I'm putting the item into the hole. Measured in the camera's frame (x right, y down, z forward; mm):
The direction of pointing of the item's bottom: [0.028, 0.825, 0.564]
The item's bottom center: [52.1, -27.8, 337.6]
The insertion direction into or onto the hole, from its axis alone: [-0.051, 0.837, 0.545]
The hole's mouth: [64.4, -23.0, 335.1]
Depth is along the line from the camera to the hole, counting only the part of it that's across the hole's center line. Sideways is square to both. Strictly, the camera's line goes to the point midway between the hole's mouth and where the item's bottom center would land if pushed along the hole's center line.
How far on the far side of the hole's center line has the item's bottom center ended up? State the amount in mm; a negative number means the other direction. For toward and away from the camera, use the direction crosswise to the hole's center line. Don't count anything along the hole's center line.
+1.9

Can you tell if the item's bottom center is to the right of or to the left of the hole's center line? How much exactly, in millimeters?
13.2 mm left

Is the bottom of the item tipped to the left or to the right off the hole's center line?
right

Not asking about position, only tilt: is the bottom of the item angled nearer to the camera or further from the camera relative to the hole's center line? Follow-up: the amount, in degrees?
2° further
